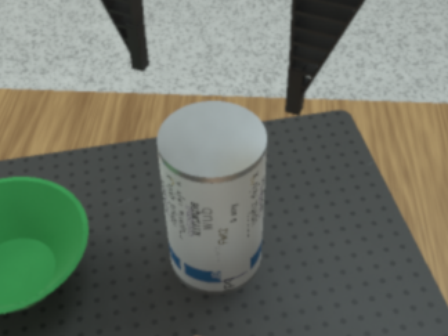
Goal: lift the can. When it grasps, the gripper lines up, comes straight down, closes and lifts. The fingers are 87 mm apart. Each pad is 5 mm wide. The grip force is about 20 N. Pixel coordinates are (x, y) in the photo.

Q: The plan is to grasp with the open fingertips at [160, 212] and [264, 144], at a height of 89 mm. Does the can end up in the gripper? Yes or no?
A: Yes
